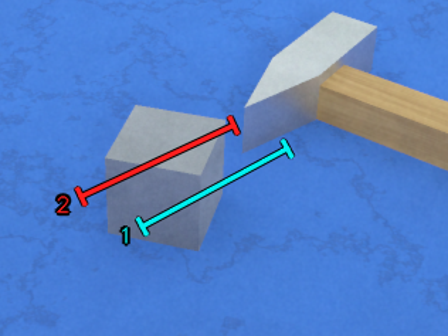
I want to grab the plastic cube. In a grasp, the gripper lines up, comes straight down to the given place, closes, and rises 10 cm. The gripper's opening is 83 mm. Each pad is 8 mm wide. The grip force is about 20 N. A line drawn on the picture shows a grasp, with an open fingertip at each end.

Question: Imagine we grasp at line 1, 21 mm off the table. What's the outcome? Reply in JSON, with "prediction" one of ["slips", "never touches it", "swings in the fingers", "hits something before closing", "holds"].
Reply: {"prediction": "slips"}
